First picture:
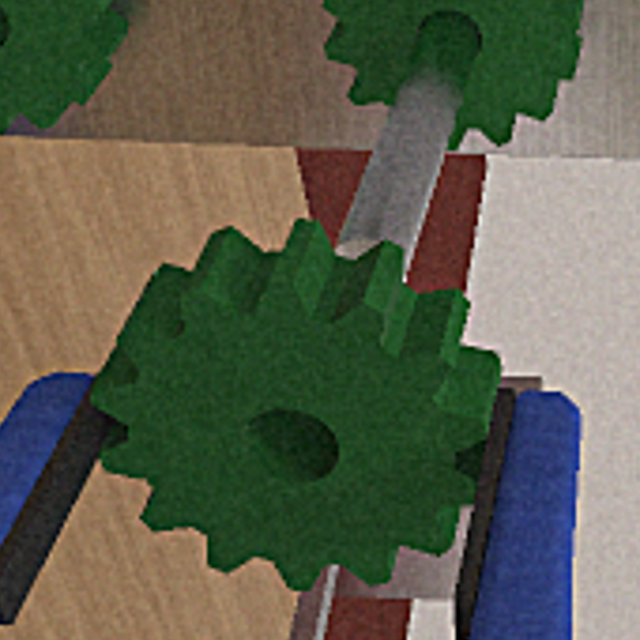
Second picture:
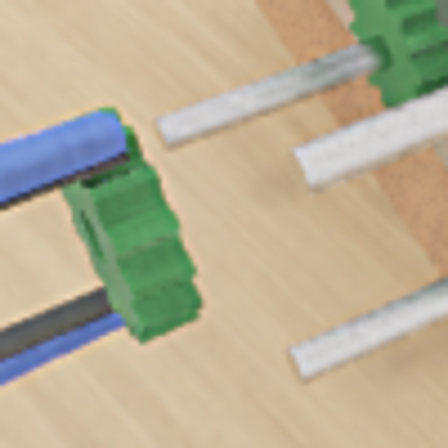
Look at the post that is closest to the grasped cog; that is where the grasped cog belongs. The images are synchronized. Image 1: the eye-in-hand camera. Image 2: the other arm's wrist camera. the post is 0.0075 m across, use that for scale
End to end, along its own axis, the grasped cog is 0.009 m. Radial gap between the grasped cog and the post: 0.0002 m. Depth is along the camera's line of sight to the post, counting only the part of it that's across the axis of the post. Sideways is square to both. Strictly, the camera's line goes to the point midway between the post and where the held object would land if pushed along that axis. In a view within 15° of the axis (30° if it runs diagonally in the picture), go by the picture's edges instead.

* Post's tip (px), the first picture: [367, 270]
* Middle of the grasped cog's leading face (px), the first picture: [315, 378]
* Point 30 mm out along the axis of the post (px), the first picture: [295, 470]
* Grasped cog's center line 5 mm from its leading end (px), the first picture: [302, 415]
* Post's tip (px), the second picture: [297, 173]
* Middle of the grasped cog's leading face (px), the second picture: [153, 212]
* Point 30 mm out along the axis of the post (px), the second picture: [104, 251]
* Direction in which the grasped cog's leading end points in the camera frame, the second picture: [0.86, -0.39, 0.34]
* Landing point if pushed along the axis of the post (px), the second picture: [288, 158]
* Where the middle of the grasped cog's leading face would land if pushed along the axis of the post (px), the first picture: [365, 244]
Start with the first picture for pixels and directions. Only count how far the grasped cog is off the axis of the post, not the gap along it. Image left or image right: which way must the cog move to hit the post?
Image right
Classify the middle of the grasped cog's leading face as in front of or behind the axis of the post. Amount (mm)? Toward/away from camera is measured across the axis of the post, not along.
3 mm in front
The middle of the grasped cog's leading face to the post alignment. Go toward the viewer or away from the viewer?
Away
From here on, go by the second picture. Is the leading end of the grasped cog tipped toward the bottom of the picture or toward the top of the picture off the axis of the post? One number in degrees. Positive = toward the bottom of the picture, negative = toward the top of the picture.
-0.7
